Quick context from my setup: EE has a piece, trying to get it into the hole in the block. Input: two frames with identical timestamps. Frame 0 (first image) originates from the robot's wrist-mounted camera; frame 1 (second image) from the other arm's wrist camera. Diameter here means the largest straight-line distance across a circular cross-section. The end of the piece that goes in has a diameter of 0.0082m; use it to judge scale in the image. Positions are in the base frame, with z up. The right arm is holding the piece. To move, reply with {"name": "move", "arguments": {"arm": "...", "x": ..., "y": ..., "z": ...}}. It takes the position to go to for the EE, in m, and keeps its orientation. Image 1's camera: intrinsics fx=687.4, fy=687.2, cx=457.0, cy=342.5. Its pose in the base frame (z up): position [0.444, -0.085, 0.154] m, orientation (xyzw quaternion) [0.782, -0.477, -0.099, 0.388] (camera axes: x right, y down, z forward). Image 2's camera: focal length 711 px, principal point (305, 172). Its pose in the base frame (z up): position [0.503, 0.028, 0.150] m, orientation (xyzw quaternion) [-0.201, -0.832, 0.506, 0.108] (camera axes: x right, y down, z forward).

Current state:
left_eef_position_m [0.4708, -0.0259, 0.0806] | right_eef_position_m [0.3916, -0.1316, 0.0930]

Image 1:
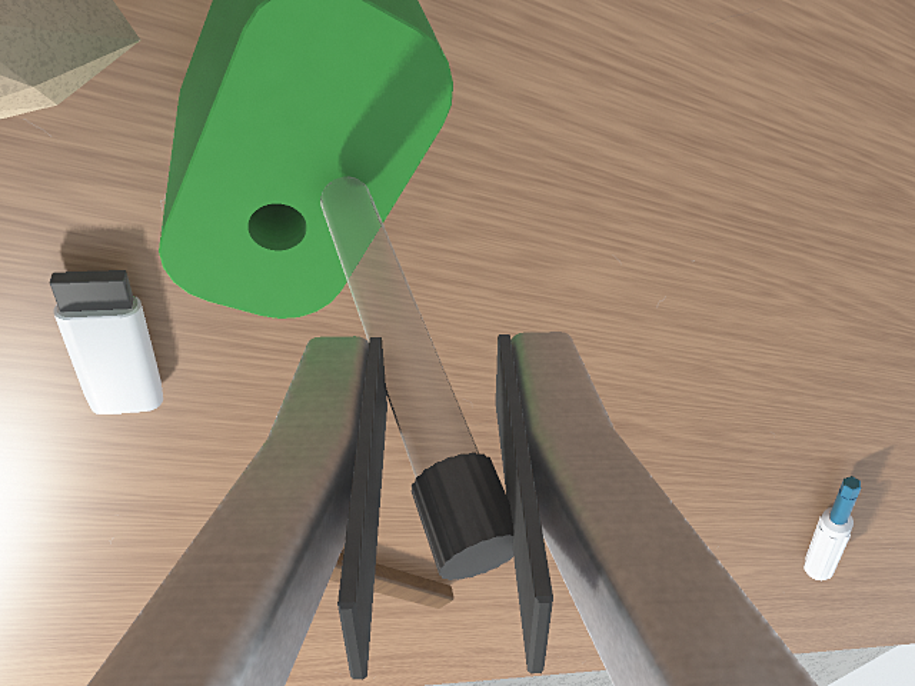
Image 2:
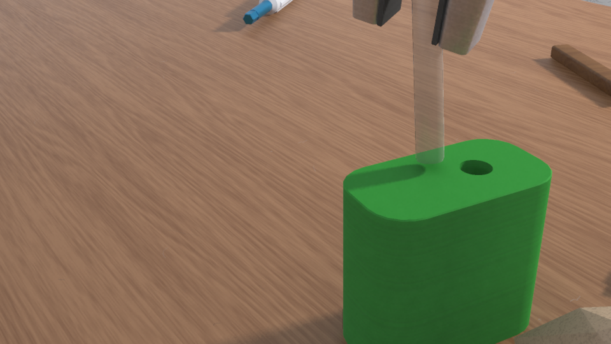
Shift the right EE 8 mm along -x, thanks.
{"name": "move", "arguments": {"arm": "right", "x": 0.3836, "y": -0.1316, "z": 0.0930}}
